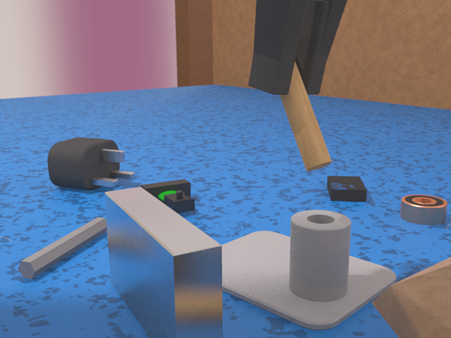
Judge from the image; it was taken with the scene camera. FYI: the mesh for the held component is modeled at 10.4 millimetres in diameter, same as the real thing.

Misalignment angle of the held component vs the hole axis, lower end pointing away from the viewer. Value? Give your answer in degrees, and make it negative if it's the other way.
-22.4
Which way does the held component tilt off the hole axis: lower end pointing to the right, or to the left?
Right
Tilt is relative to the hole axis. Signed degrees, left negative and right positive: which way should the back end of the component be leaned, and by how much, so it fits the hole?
+21.3°
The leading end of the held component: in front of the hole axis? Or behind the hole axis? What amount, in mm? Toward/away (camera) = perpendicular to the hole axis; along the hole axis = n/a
In front, 3 mm
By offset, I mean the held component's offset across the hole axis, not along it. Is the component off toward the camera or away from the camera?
toward the camera
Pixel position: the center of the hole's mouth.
[320, 219]
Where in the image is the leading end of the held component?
[319, 166]
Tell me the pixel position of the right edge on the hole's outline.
[334, 219]
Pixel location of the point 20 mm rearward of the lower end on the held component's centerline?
[302, 119]
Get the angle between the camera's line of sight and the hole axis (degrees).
70.7°
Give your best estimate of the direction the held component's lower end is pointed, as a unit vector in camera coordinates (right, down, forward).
[0.30, 0.93, -0.20]
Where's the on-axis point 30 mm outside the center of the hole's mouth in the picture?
[323, 146]
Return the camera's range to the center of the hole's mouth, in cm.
21.2 cm
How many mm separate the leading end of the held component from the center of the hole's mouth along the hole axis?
23 mm
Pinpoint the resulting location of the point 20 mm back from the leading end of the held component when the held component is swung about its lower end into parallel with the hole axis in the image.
[321, 115]
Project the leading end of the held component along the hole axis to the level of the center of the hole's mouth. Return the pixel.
[317, 221]
